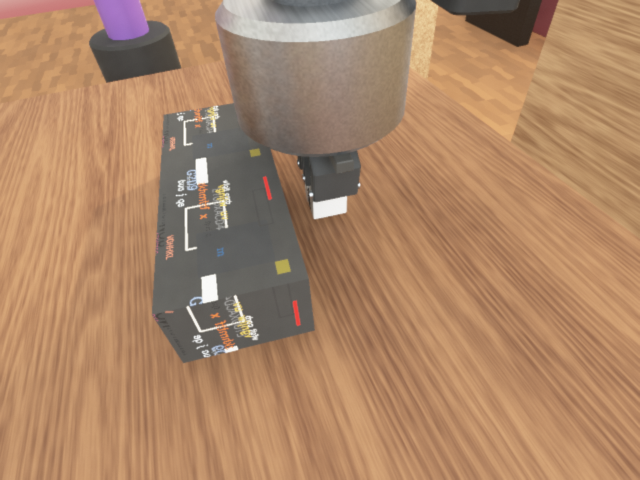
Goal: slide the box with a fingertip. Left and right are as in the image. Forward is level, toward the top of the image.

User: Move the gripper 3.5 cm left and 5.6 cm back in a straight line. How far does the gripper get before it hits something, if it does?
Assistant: About 1.9 cm
